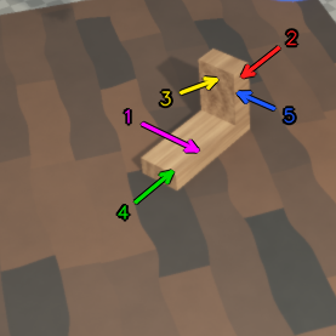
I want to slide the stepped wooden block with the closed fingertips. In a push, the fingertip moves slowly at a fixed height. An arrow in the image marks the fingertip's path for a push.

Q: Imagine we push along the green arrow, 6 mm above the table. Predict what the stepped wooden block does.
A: It slides along with almost no turn.
